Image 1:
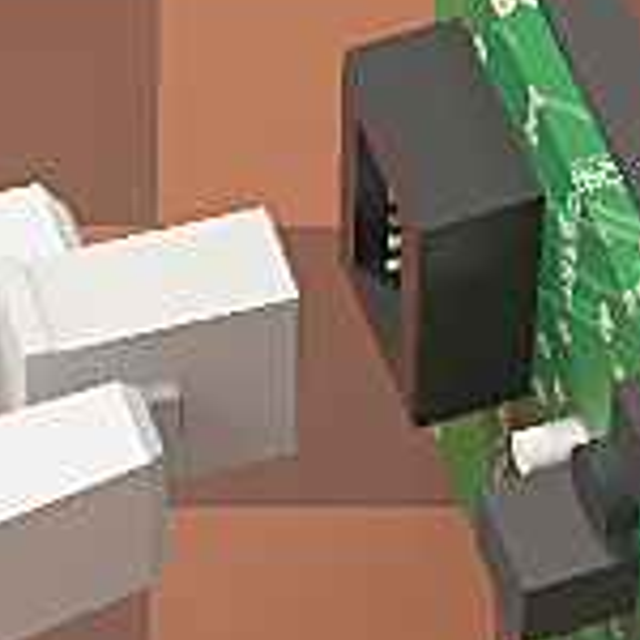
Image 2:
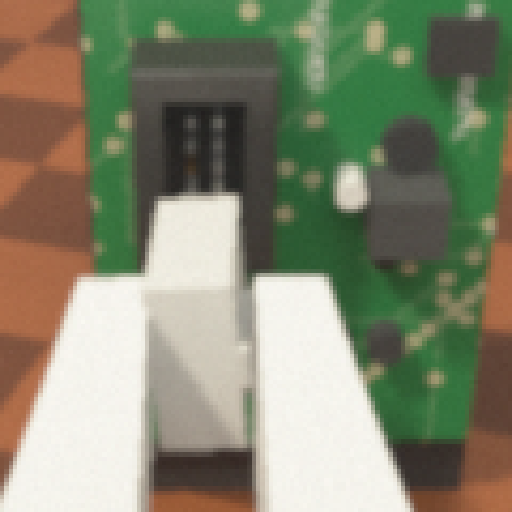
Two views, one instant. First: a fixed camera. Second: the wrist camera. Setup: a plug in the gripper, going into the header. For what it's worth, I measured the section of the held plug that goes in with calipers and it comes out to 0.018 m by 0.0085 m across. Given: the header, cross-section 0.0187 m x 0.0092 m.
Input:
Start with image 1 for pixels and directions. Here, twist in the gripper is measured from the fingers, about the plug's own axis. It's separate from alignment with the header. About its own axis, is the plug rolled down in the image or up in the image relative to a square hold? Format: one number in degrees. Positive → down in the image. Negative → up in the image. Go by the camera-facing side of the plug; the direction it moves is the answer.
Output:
-5
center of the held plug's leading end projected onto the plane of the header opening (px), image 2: (205, 236)
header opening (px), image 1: (377, 243)
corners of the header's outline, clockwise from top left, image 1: (357, 118), (402, 220), (397, 365), (353, 265)
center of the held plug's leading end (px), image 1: (283, 329)
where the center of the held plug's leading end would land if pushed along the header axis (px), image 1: (375, 302)
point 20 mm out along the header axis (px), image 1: (110, 322)
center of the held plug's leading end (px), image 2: (205, 268)
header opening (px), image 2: (204, 178)

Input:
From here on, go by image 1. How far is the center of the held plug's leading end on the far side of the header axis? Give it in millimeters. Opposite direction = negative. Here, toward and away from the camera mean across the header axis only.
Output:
+6.4

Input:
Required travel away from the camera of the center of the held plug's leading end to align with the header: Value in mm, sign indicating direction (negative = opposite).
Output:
-6.4
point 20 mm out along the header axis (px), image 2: (205, 273)

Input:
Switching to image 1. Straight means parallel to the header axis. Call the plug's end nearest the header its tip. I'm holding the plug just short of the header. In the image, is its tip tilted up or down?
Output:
Down
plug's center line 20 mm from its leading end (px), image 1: (14, 391)
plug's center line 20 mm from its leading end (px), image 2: (195, 370)
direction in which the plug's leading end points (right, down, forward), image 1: [0.96, -0.20, 0.20]
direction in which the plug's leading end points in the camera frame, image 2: [0.06, -0.55, 0.83]
